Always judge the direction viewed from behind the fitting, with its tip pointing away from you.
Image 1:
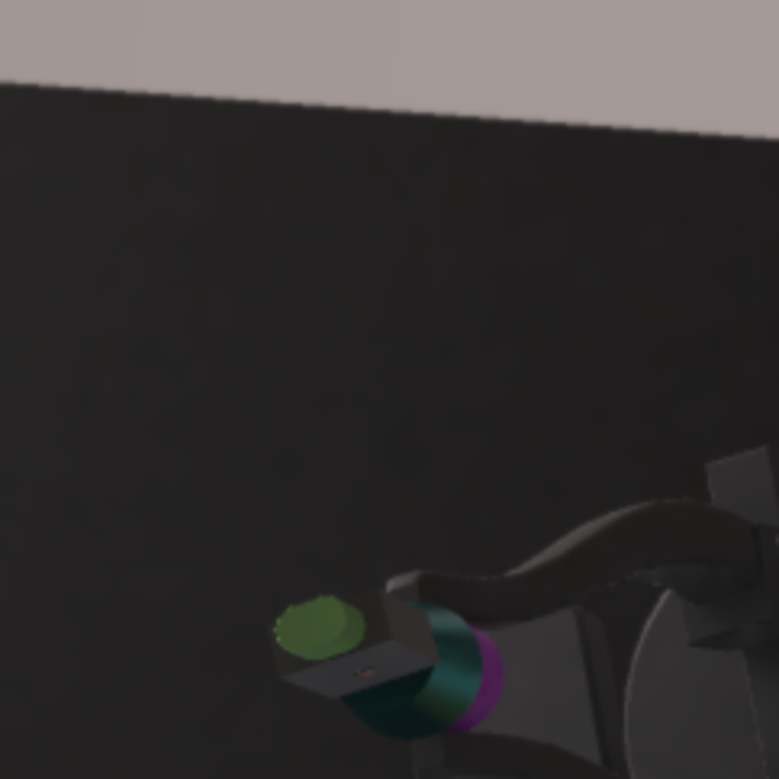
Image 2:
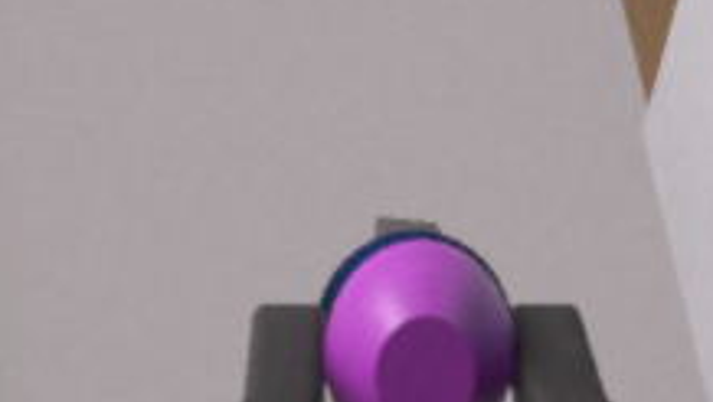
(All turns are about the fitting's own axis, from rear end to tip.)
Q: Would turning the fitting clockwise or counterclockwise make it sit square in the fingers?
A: Counterclockwise
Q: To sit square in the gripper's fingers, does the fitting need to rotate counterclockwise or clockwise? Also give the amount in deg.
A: Counterclockwise, 6°
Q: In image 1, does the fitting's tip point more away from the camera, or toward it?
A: Toward
